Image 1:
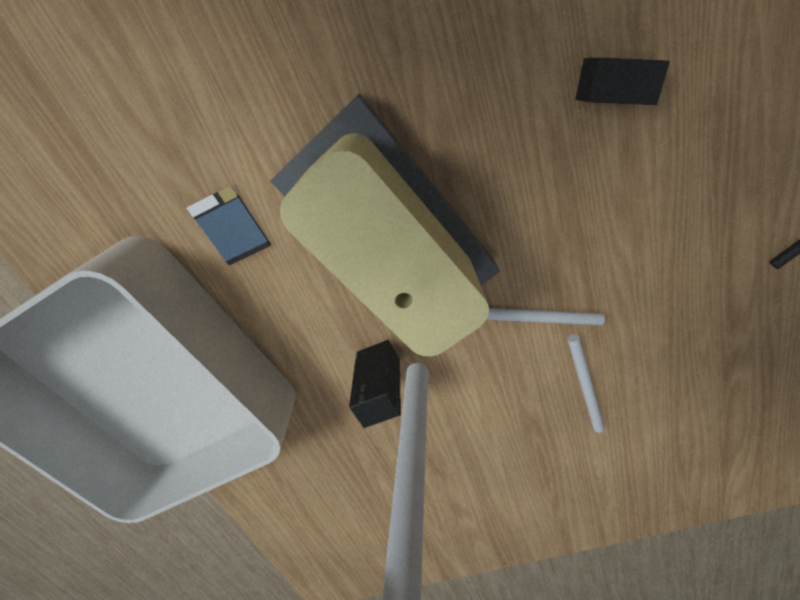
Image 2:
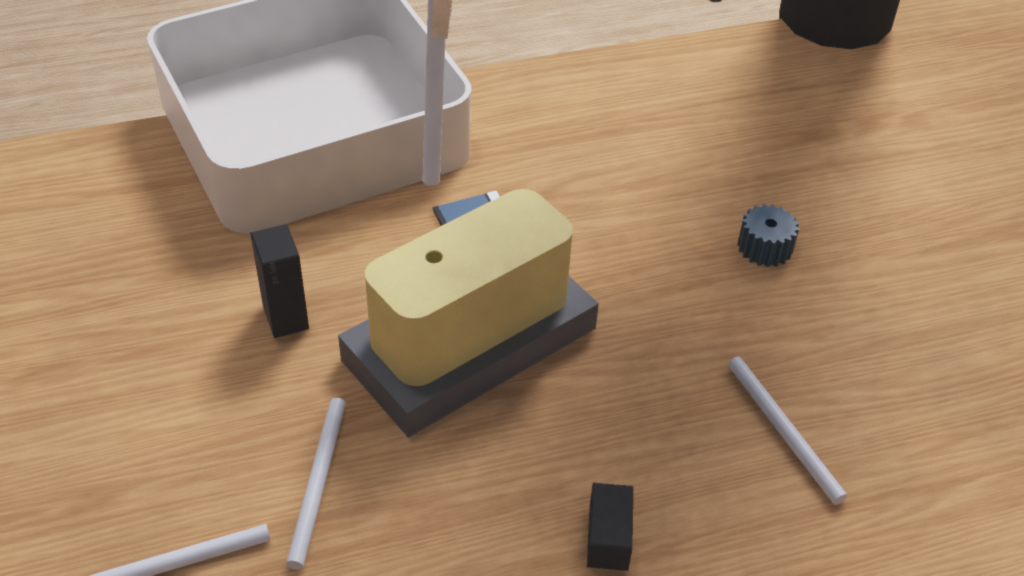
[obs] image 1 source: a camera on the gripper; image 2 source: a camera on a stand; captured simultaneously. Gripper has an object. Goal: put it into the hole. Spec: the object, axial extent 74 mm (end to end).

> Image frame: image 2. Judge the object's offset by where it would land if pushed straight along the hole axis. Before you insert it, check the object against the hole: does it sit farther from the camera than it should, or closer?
Closer
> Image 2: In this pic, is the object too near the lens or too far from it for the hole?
Too near
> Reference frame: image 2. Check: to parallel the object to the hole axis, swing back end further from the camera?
no
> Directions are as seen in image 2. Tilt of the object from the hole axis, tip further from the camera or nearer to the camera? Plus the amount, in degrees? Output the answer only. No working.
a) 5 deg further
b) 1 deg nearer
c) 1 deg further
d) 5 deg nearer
d
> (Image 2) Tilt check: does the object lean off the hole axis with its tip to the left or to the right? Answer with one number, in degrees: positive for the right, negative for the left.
-3
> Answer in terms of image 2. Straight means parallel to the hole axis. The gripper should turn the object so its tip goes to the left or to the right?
So the tip goes to the right.
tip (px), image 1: [417, 372]
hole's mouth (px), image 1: [404, 301]
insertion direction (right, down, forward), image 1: [-0.03, -0.48, 0.87]
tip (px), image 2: [431, 180]
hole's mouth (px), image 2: [433, 256]
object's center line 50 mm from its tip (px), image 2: [435, 60]
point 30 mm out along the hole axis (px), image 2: [432, 199]
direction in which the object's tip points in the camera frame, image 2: [-0.07, 0.74, 0.67]
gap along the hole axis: 42.3 mm
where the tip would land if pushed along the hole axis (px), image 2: [433, 262]
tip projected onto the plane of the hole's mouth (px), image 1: [412, 301]
